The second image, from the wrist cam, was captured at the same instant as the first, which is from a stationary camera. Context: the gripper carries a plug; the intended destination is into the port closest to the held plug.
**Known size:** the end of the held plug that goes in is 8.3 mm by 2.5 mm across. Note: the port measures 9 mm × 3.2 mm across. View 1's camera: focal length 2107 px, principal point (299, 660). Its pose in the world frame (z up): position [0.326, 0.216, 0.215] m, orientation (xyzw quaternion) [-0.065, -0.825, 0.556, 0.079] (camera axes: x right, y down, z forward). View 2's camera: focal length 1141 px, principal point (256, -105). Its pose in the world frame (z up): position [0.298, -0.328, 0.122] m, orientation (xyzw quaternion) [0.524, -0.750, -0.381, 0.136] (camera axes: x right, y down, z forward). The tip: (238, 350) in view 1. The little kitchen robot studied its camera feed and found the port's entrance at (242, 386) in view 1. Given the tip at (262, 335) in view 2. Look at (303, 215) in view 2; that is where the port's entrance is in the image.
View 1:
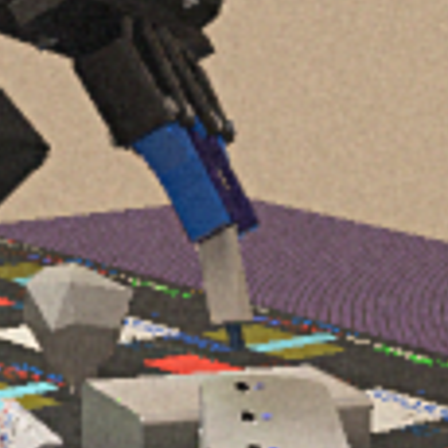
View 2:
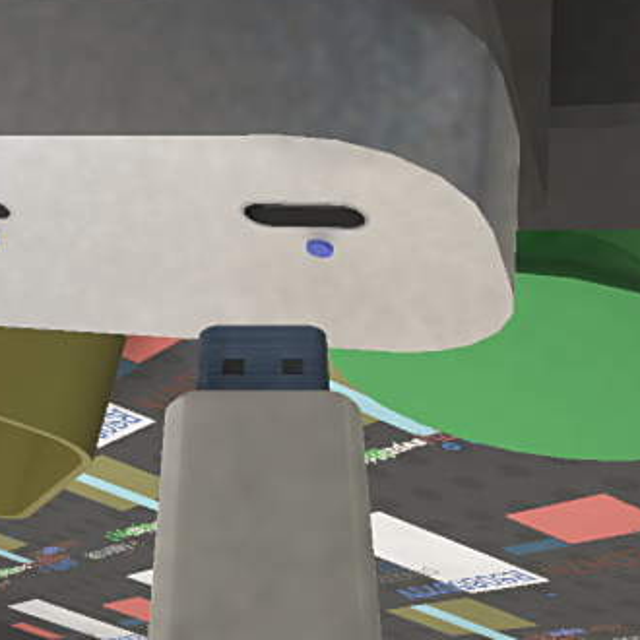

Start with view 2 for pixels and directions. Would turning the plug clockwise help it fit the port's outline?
No.
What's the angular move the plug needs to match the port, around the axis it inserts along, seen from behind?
16 degrees counterclockwise
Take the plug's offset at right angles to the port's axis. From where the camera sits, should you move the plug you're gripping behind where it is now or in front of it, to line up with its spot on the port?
Behind
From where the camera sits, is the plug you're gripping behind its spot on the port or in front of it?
In front
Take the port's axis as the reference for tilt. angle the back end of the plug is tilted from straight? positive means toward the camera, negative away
+18°
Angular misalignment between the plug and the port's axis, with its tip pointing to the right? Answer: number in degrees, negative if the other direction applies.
-10
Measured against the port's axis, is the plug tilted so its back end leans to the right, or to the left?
right
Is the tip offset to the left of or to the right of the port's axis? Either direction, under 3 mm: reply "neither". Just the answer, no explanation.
neither
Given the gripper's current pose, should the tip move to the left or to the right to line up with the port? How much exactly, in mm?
1 mm right
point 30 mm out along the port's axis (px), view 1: (248, 268)
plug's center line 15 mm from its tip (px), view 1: (226, 291)
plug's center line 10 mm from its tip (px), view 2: (263, 481)
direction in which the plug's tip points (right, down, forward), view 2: [0.00, -0.49, 0.87]
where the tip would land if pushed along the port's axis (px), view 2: (288, 204)
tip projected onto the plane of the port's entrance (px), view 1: (236, 387)
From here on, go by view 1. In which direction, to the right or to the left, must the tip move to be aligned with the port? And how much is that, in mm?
1 mm right
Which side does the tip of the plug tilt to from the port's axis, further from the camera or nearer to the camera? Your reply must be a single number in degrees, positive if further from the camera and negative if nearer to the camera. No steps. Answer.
-15
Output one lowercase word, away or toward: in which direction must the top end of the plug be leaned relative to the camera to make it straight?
toward
